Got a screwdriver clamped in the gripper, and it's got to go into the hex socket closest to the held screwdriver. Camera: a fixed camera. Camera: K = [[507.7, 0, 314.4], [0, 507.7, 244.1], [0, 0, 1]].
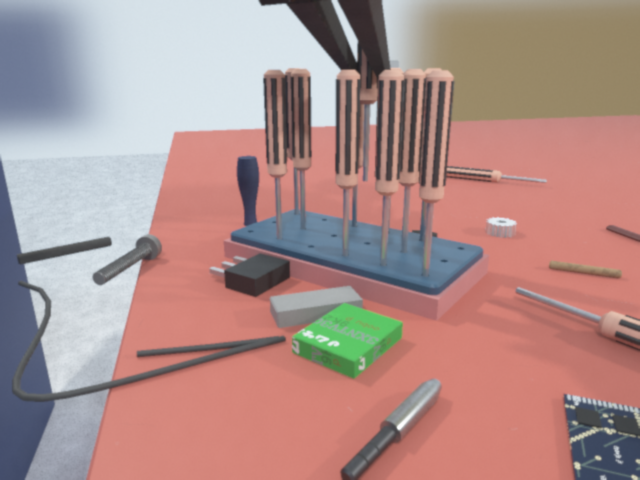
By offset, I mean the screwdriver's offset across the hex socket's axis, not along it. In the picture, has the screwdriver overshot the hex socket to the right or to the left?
It has overshot to the left.
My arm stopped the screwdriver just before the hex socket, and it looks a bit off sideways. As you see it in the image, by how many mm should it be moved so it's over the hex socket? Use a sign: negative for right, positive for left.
-2.7 mm
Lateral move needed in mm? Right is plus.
2.7 mm
